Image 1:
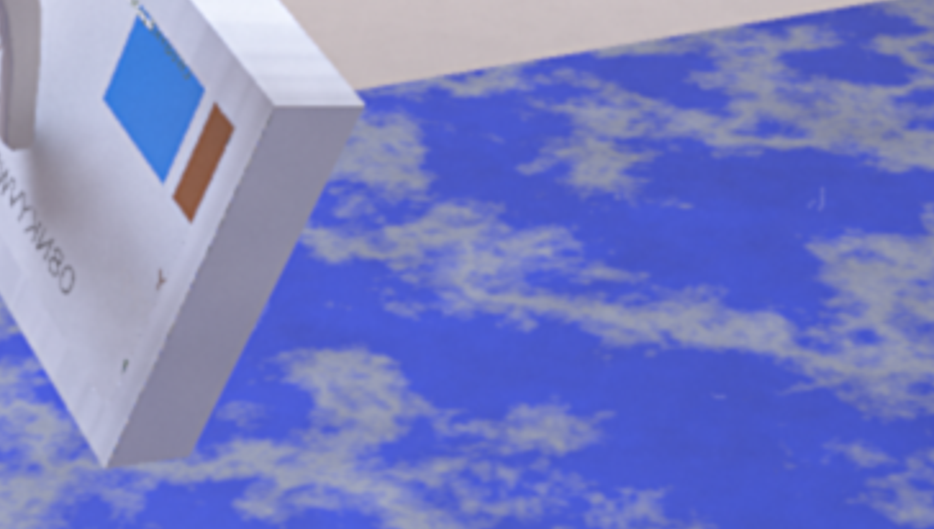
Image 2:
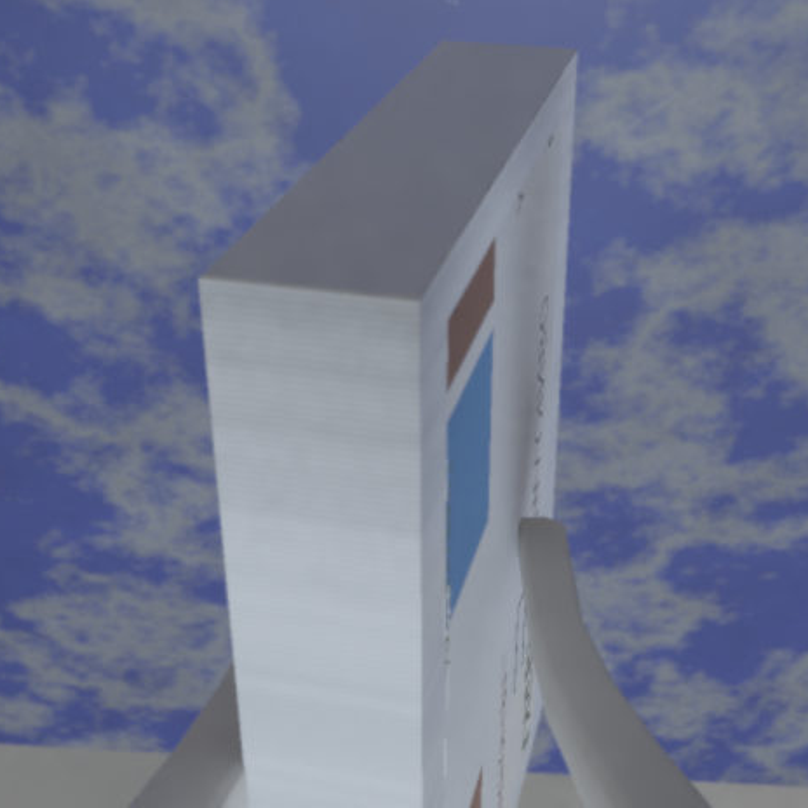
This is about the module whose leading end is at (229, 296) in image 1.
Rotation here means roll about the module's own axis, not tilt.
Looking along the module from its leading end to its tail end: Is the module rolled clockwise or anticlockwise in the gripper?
clockwise

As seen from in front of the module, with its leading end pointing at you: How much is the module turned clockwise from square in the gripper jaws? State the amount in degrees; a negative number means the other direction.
15

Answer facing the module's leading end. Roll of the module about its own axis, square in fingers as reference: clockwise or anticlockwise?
clockwise

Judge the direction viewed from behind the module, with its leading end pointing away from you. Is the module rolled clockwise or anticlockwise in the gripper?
anticlockwise
